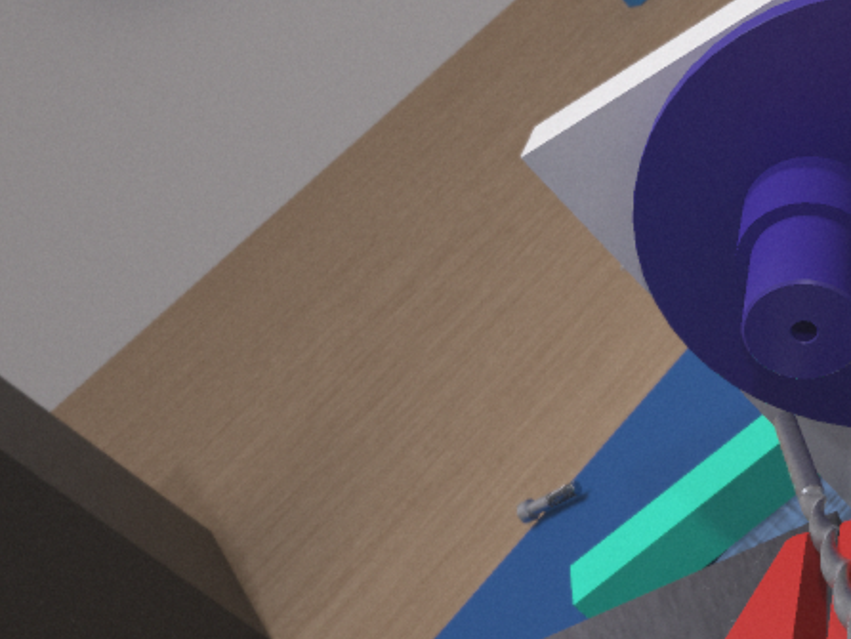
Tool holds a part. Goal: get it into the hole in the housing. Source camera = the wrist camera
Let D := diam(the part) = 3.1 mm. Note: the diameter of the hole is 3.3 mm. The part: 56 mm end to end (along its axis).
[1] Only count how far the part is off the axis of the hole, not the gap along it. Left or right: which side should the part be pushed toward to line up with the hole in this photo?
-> right
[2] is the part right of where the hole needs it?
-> no
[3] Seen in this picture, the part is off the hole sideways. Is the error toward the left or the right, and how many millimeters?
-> Toward the left, 1.6 mm
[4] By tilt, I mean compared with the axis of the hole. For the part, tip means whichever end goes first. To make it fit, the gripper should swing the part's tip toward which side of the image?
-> Right
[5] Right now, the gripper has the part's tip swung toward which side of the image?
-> Left
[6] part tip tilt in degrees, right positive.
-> -9
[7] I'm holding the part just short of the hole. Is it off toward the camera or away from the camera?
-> It's off away from the camera.
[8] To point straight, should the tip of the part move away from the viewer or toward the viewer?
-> toward
